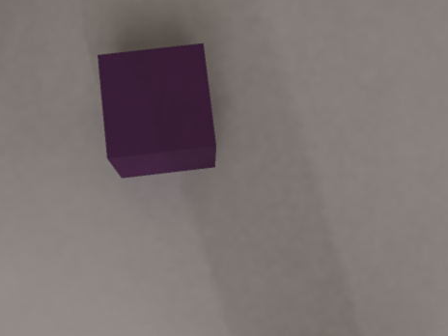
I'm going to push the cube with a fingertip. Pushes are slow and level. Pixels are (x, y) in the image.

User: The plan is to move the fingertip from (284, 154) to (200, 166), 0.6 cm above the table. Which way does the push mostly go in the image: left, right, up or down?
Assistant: left

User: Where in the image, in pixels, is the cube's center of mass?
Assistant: (160, 114)

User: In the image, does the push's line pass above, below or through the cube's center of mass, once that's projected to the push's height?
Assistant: Below it

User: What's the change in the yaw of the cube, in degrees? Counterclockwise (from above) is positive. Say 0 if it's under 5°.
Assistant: -27
